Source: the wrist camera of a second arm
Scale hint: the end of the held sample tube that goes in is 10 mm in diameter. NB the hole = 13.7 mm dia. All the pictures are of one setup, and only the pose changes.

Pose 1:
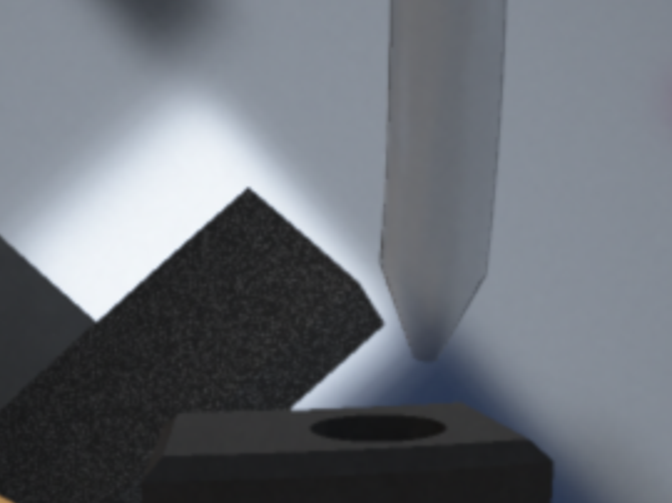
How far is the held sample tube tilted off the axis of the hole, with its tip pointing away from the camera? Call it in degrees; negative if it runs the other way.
18
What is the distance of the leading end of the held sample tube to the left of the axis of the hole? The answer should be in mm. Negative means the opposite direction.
-4.6
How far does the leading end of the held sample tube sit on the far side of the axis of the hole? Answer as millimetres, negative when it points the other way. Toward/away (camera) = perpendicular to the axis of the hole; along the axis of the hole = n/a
-1.3
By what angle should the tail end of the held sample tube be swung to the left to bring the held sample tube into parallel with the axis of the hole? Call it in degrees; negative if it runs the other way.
5
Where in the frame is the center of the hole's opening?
(378, 427)

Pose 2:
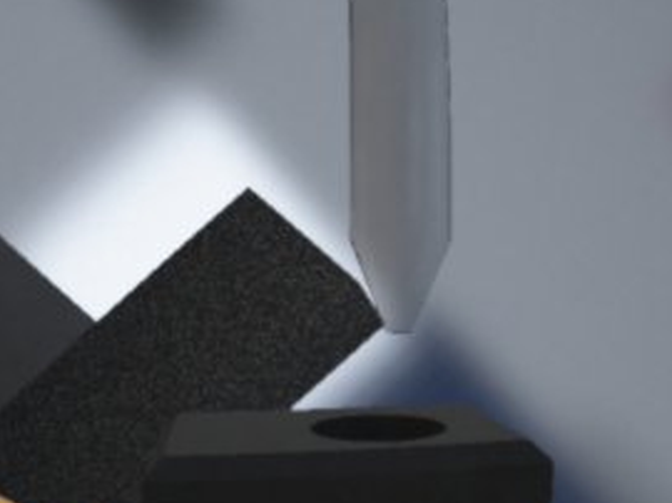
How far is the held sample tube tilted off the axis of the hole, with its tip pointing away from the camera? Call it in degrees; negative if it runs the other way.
-1
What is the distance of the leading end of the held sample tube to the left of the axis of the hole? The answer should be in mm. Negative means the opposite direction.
-2.0
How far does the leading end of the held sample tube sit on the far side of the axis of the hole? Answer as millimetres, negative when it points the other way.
-0.1
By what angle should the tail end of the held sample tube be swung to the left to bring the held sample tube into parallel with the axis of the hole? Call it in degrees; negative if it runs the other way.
2
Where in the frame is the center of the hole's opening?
(378, 427)

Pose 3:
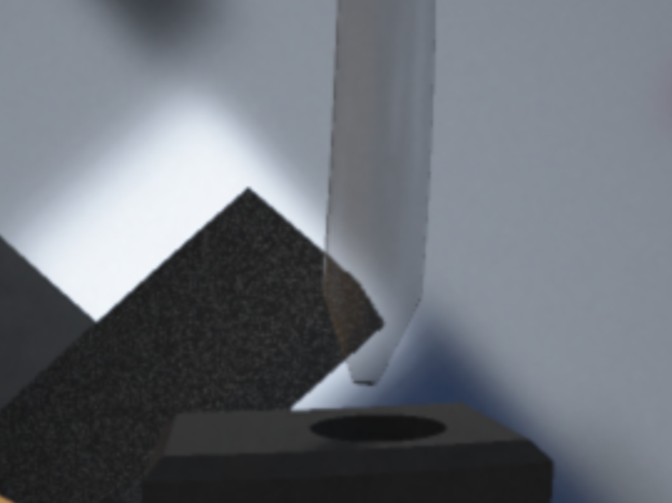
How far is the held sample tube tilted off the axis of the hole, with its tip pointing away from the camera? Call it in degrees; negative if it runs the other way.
2
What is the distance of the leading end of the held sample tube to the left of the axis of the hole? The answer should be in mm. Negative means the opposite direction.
1.3
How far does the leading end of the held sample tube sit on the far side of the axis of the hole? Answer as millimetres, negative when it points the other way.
1.9
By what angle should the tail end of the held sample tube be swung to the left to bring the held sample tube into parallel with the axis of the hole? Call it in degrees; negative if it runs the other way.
5
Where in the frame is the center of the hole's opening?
(378, 427)

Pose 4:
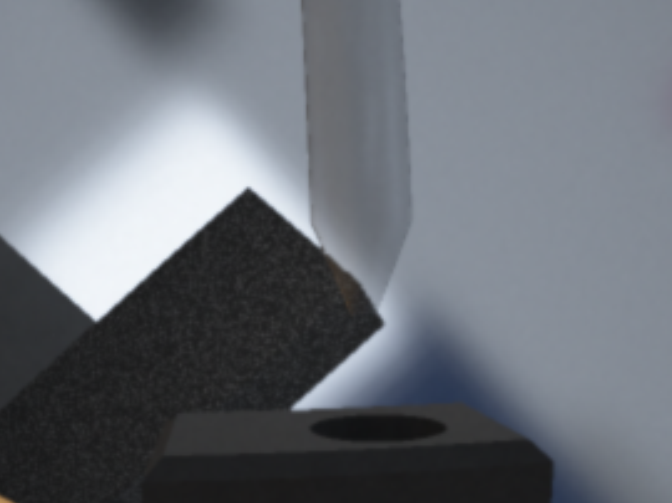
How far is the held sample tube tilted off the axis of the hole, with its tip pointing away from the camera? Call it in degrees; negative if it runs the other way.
0
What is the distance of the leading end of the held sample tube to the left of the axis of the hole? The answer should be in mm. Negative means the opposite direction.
1.4
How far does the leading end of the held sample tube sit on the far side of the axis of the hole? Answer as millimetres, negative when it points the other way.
0.4
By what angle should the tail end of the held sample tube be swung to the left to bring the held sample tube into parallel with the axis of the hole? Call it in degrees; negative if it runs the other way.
0
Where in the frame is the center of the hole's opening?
(378, 427)

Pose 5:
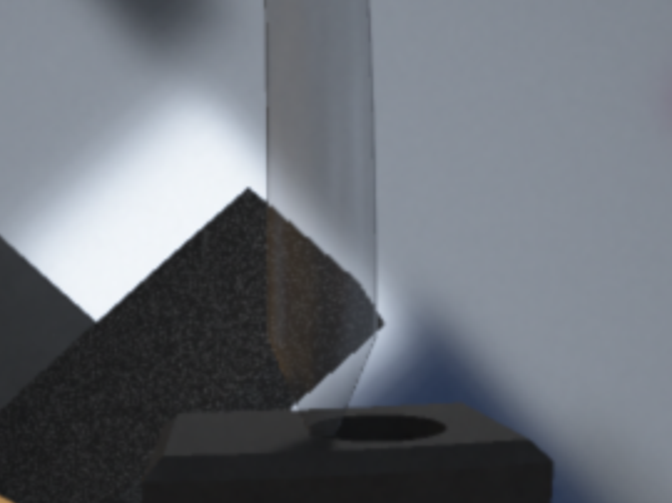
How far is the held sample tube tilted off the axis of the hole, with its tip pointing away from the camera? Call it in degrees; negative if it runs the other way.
0
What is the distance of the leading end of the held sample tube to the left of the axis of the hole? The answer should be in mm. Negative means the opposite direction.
5.4
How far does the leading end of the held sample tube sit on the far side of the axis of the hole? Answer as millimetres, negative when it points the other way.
-4.7
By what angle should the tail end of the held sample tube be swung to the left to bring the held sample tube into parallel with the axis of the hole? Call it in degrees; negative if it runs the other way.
1
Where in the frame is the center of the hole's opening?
(378, 427)

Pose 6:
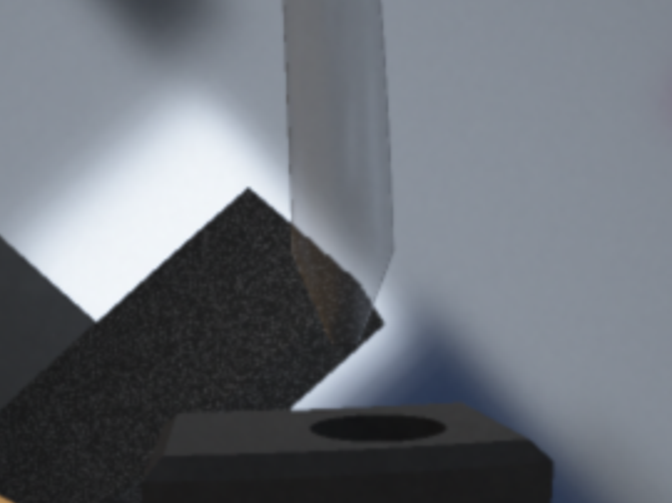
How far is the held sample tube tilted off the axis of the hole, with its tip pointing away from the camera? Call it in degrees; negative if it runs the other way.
0
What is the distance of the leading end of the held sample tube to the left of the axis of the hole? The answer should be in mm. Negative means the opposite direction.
3.2
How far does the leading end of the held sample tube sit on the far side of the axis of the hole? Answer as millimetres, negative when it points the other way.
0.1
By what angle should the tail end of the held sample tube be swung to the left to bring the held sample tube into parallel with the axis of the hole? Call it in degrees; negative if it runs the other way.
0
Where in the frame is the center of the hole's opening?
(378, 427)

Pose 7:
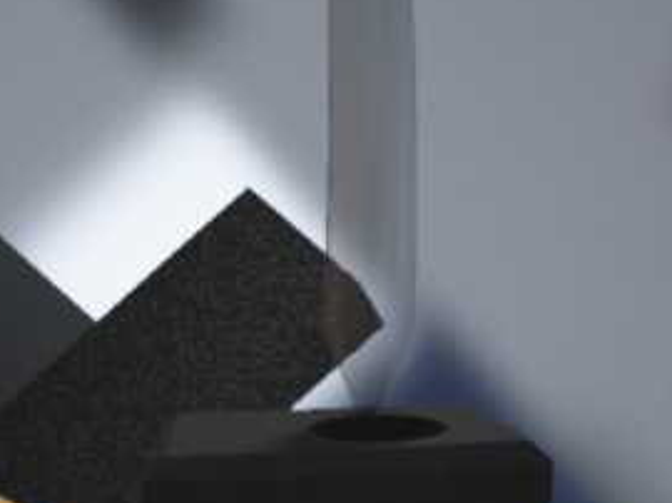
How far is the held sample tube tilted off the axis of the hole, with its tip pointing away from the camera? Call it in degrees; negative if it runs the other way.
-6
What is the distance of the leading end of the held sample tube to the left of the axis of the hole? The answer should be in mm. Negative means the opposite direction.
1.2
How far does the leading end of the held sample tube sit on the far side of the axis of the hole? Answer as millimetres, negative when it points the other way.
7.8
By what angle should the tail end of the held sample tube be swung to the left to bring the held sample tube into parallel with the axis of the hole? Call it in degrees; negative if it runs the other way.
3
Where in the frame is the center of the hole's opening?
(378, 427)

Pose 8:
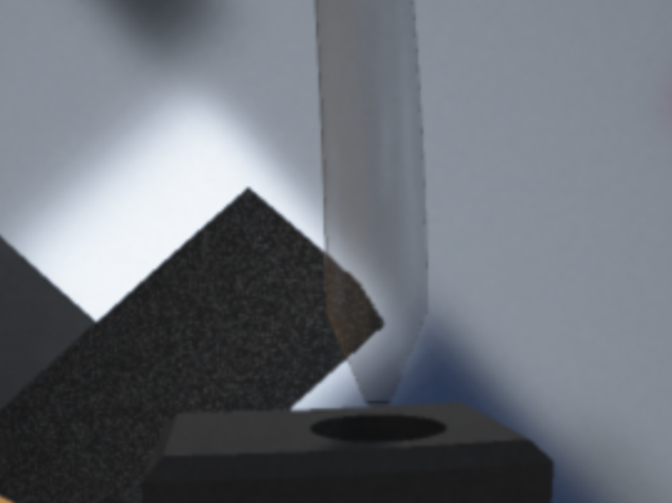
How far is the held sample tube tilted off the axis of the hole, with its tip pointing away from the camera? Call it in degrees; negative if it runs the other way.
0
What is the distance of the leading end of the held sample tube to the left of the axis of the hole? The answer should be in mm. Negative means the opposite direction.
0.0
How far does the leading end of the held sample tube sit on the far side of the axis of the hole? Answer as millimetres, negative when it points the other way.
0.0
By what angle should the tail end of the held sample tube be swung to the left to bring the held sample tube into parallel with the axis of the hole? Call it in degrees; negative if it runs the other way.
0
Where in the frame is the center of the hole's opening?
(378, 427)
